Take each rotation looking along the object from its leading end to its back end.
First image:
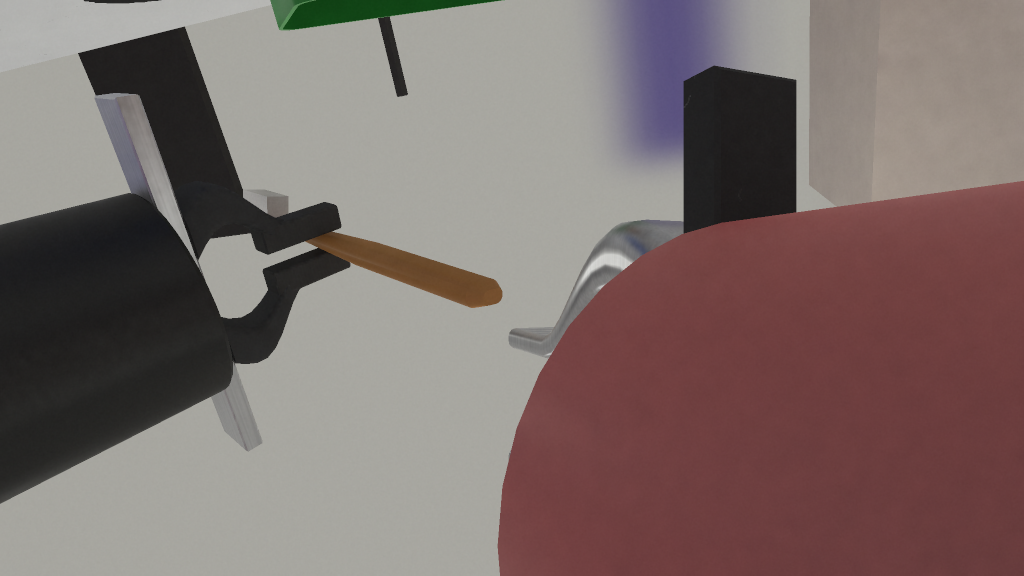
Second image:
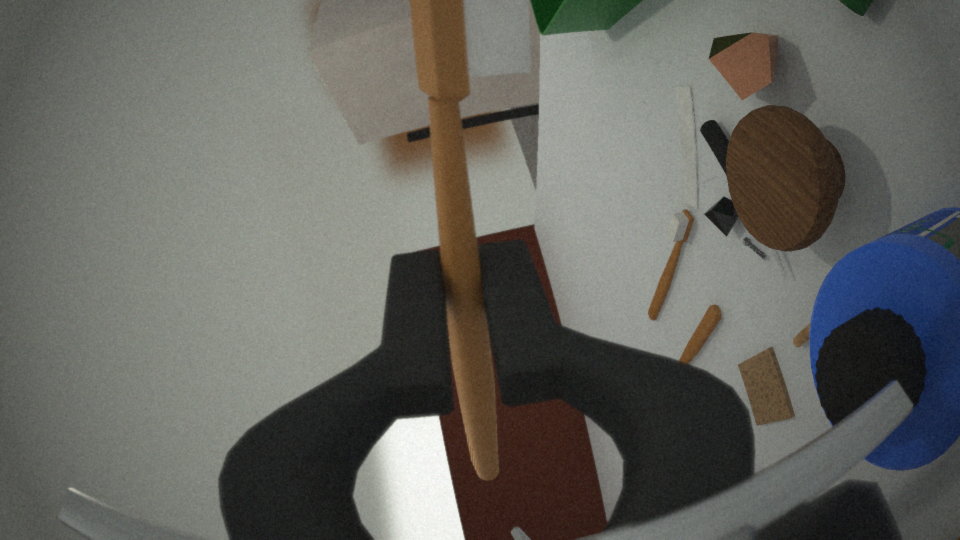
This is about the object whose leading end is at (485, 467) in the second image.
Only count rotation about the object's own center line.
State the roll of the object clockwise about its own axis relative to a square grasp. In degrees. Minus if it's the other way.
15
